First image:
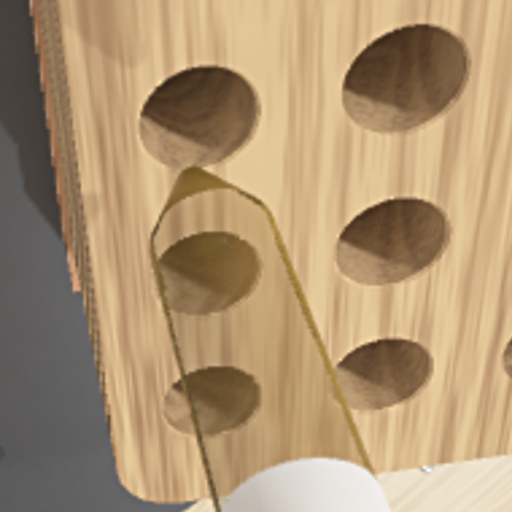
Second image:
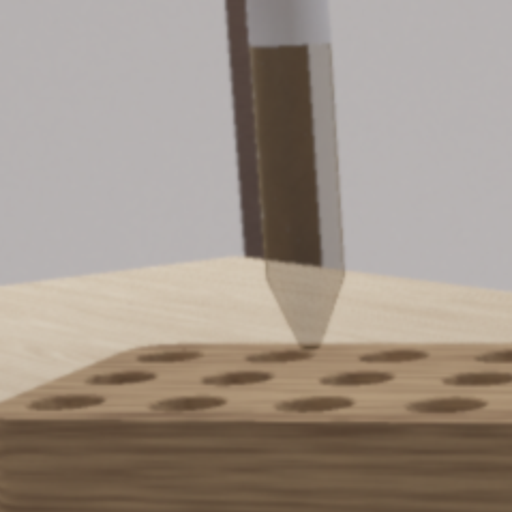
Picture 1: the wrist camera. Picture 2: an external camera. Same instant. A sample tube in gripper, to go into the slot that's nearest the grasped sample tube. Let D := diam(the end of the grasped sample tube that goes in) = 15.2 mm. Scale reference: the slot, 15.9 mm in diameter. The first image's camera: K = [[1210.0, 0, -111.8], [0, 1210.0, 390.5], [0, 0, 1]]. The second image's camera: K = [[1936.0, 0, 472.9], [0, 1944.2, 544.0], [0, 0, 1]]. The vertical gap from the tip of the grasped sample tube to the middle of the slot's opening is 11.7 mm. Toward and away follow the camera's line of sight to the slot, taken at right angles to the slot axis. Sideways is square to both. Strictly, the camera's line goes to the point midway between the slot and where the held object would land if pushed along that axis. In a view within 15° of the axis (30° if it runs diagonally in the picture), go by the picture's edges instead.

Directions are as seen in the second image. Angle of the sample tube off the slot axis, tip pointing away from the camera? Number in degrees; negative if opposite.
1
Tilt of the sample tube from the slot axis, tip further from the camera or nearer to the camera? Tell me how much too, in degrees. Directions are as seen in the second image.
further, 1 degree
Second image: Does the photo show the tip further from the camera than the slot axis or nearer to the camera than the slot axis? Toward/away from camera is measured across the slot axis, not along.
nearer
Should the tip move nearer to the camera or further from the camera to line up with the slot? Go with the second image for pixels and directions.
further
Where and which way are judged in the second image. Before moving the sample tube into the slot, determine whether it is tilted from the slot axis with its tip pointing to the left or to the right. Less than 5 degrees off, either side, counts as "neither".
neither
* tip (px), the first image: (191, 178)
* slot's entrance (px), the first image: (198, 121)
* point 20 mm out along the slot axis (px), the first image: (229, 204)
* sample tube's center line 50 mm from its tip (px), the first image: (282, 458)
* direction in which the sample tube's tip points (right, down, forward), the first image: [0.00, -0.68, 0.73]
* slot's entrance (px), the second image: (314, 403)
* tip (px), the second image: (310, 347)
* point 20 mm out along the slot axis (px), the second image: (308, 303)
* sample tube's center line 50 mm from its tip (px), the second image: (293, 84)
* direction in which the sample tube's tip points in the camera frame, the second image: [0.04, 0.96, 0.27]
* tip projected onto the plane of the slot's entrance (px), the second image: (314, 407)
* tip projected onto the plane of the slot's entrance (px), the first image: (175, 131)
